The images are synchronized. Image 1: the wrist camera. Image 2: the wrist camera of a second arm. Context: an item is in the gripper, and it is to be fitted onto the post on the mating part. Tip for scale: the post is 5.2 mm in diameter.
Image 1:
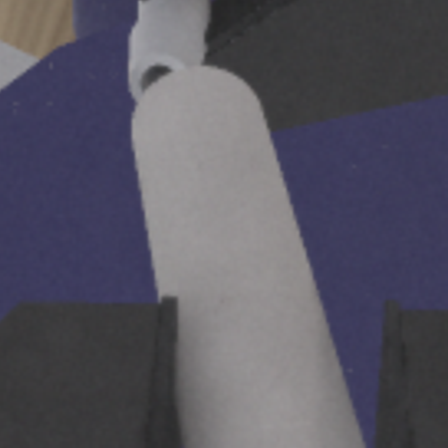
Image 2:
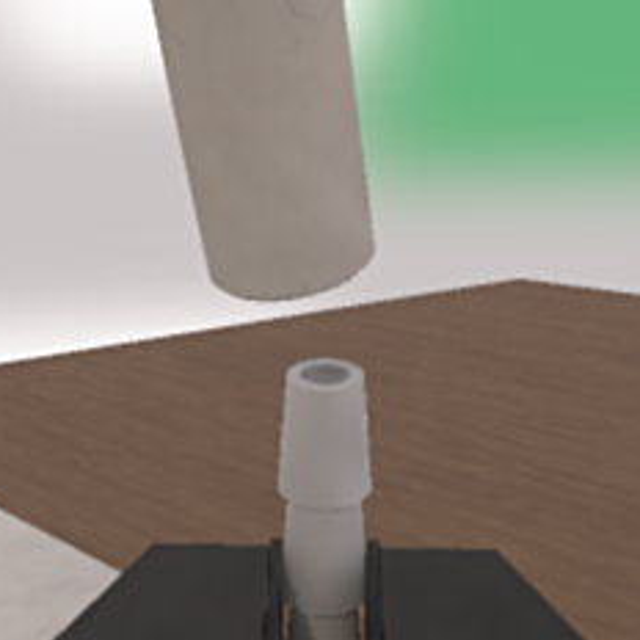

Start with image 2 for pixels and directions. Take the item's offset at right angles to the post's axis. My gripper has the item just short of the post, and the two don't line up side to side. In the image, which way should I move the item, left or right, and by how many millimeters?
Right, 1.7 mm
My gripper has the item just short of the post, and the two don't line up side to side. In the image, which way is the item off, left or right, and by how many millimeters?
Left, 1.7 mm
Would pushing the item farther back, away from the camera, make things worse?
No
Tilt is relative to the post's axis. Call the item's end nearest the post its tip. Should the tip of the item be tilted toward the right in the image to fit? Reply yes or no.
no
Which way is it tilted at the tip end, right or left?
right
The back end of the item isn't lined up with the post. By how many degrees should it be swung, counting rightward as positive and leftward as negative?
+9°
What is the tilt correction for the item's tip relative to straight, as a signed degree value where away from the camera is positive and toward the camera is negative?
-5°
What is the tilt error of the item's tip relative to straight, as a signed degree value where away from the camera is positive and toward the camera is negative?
+5°
